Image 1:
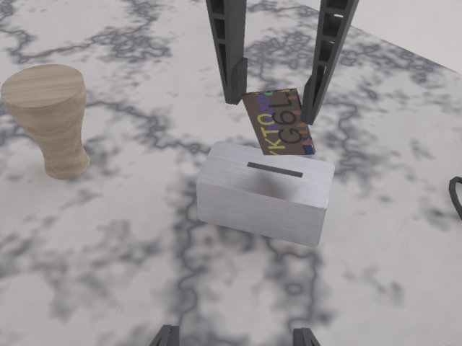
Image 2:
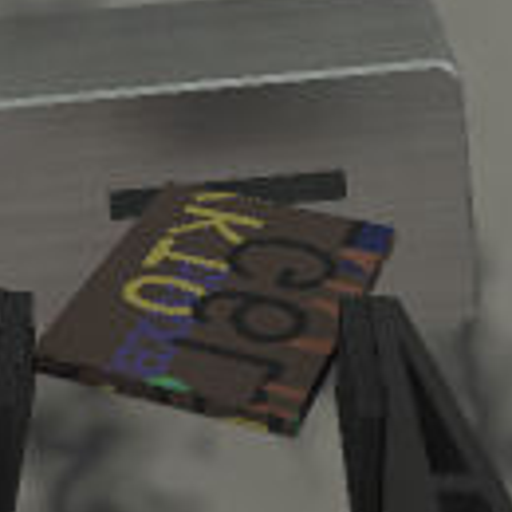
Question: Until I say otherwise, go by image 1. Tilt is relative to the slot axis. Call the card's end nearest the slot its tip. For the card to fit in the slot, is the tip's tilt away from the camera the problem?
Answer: No
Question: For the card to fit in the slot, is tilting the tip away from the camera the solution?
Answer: Yes
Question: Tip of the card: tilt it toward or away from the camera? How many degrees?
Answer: Away, 3°
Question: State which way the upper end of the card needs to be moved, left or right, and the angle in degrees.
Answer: Right, 21 degrees
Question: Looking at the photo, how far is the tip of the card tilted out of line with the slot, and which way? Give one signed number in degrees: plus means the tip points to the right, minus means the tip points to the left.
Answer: 21°
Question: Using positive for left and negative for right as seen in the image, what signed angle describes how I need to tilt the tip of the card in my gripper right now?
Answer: 21°
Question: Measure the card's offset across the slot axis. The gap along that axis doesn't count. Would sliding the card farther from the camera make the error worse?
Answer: Yes
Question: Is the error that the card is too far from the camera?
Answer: Yes
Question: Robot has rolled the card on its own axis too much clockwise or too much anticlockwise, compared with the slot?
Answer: clockwise
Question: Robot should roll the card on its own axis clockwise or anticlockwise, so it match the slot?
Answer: anticlockwise
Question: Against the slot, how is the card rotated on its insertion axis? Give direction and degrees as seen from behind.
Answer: Clockwise 7°
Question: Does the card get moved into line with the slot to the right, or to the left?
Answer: left
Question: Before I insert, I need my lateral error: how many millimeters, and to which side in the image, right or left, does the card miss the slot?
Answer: 6 mm, right
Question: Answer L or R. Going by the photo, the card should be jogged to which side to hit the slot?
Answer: L
